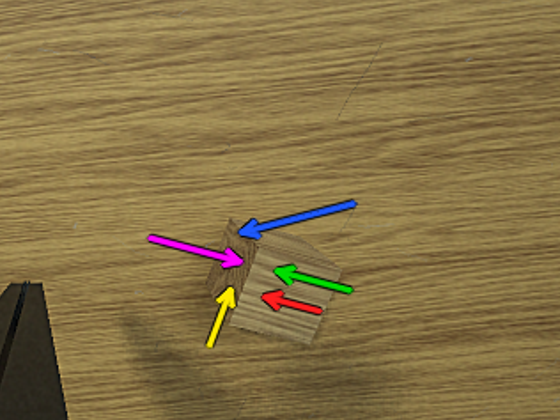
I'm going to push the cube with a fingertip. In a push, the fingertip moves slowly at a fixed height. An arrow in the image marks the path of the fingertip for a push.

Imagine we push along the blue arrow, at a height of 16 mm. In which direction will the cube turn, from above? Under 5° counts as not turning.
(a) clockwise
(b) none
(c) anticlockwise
c
